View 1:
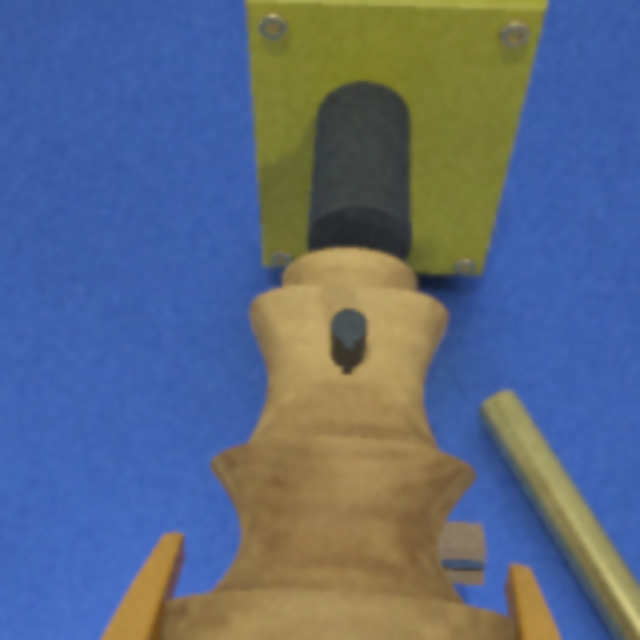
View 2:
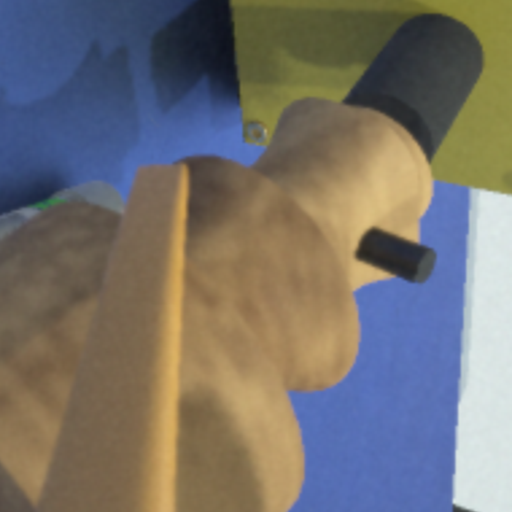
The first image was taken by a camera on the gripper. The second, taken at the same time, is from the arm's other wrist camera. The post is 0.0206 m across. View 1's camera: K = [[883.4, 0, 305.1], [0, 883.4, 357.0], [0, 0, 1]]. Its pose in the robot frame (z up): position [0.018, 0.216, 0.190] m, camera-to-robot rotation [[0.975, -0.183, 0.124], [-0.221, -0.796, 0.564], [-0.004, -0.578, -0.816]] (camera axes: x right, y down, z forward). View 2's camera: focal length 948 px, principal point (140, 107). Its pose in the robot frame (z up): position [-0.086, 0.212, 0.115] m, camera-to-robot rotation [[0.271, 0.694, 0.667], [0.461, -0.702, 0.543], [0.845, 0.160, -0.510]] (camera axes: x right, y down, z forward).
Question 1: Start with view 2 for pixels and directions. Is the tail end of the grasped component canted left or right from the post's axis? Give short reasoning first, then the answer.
Leading end at (371, 166)
50 mm back along its center line: (195, 322)
If it were straight, that would be at (253, 345)
The difference has a component of 61.6 px left
At about 6.83 px/mm, that's 61.6 / 6.83 = 9.0 mm
Its tail end leans asin(9.0 / 50) = 10° that way, so its leading end points right
Answer: left

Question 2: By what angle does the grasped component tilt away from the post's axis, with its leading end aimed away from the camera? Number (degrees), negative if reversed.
-6

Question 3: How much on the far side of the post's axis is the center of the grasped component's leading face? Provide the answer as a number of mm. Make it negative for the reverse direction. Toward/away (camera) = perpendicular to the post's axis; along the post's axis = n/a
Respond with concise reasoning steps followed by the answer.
View 2: leading end at (371, 166), post at (380, 139)
View 1: leading end at (349, 281), post at (358, 243)
Let g be the gap along the axis, d the offset away from view 2's camera, and s the offset to the right in view 2
s ≈ 1.4 mm
In view 2 it looks 5.0 mm out along the axis: 0.6 g + 0.8 d = 5.0
In view 1 it looks -1.6 mm across the axis (right is positive): 0.88 d + 0.48 s = -1.6
Solving: g = 11.8 mm, d = -2.6 mm
Answer: -2.6
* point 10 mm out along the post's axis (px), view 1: (357, 283)
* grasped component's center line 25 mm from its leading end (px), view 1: (344, 407)
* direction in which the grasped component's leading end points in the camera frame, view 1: [0.05, -0.92, 0.40]
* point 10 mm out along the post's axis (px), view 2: (362, 165)
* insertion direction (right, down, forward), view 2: [0.52, -0.48, 0.71]
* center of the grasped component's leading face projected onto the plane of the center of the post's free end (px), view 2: (392, 134)
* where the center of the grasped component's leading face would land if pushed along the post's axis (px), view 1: (351, 235)

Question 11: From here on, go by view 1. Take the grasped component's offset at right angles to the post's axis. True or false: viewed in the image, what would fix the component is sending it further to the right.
True

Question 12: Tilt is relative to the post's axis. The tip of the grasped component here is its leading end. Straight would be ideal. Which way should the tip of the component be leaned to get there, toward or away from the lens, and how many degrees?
Away from the lens, 12°
